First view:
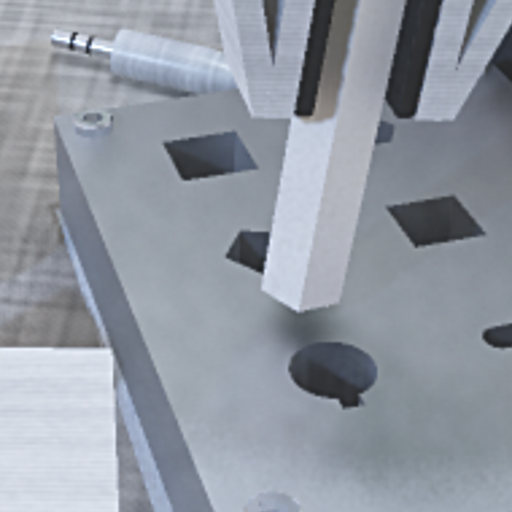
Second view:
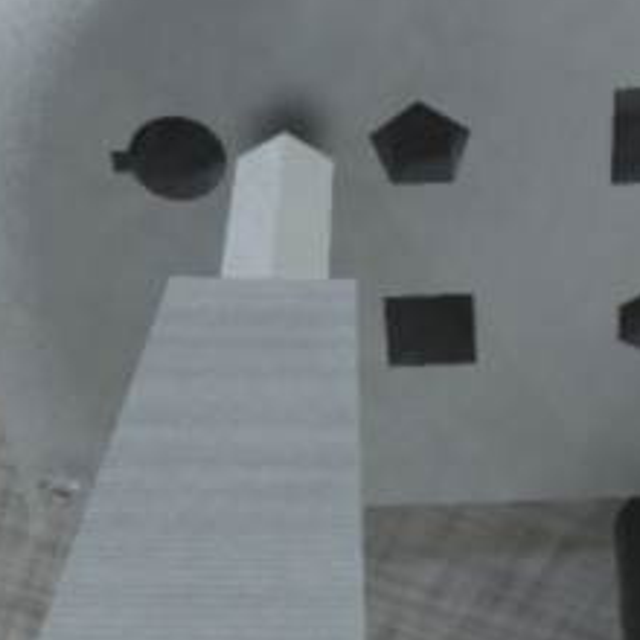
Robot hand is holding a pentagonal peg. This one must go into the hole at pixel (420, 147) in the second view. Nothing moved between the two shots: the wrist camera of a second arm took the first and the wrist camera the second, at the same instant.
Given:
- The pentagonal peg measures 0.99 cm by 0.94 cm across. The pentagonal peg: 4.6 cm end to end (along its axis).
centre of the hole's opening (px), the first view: (264, 250)
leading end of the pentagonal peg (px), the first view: (300, 289)
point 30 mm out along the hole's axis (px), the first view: (270, 50)
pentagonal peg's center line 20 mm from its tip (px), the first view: (328, 150)
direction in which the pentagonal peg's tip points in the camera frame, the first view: [-0.09, 0.82, 0.56]
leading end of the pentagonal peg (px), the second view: (285, 171)
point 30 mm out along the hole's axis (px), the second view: (427, 329)
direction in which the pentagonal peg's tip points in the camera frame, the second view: [-0.01, -0.60, 0.80]
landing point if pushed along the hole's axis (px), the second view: (288, 153)
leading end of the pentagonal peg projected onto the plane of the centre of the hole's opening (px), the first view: (299, 311)
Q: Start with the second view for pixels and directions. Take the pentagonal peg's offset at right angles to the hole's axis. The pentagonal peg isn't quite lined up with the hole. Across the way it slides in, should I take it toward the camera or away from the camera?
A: toward
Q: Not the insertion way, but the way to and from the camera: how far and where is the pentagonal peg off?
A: 2 mm too far from the camera
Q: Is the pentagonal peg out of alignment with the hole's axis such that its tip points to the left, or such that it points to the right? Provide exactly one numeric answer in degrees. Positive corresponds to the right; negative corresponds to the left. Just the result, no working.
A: -2
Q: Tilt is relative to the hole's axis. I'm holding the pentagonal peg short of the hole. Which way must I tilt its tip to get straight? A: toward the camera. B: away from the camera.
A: B
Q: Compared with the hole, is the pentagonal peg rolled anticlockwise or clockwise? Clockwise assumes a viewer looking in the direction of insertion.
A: clockwise
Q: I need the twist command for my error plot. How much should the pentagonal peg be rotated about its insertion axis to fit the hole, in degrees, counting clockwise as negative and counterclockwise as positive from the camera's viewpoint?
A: 5°
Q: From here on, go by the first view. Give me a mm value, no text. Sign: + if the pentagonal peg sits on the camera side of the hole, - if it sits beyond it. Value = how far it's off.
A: 13
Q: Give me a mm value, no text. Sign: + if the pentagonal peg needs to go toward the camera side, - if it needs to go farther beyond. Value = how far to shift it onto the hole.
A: -13
